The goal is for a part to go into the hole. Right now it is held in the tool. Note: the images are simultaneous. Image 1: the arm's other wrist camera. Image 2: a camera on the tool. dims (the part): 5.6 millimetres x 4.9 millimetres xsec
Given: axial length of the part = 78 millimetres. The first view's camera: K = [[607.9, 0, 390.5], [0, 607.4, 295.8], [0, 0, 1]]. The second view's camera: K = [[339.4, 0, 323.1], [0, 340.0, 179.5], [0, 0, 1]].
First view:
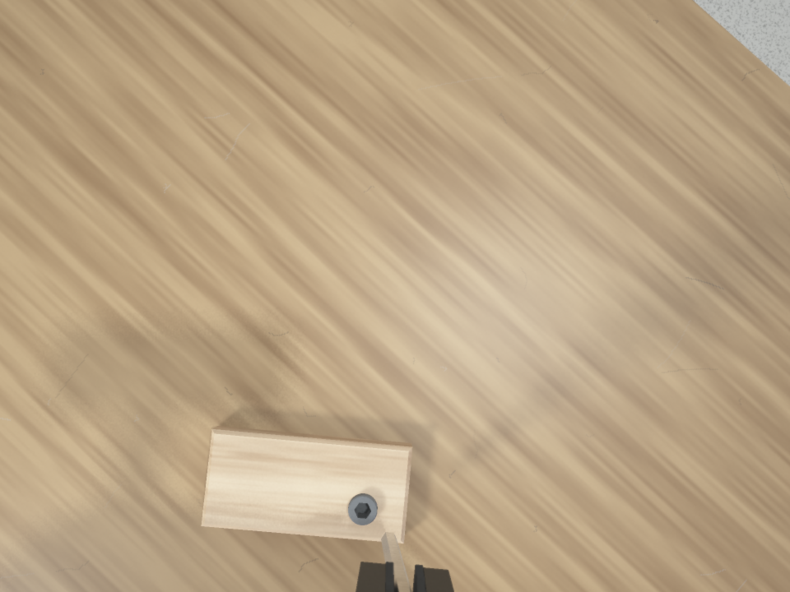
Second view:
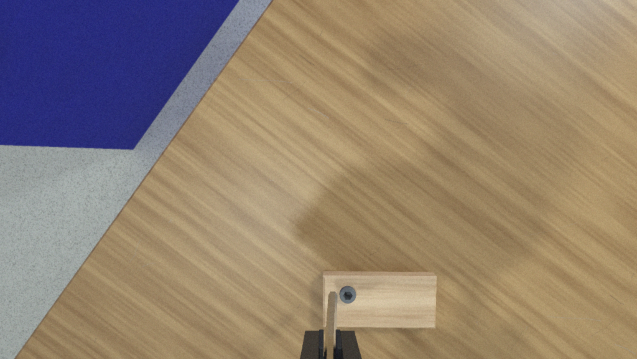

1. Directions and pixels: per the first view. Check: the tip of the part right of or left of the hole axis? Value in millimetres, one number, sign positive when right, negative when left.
9.2
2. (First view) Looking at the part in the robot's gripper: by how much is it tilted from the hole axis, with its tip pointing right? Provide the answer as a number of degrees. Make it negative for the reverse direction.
-2
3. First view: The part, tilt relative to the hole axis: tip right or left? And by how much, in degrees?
Left, 2°
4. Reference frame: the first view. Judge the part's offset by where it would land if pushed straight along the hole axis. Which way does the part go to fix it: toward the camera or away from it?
Toward the camera, 6.5 mm.
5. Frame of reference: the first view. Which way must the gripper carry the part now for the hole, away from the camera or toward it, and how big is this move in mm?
Toward the camera, 6.5 mm.
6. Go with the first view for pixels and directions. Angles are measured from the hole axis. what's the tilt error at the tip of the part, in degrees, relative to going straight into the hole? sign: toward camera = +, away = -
-5°
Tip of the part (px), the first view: [389, 539]
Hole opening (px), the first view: [362, 510]
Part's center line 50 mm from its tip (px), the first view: [400, 587]
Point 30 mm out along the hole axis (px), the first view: [361, 538]
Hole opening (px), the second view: [347, 295]
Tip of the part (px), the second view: [332, 294]
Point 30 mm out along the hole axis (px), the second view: [350, 317]
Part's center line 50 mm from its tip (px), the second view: [330, 346]
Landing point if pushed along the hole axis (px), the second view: [332, 287]
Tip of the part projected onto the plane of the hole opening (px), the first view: [388, 528]
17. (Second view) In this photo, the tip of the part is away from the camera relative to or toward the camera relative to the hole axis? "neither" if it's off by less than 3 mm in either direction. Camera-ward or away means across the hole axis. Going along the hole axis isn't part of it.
Toward
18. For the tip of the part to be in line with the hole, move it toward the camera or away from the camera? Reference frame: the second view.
Away
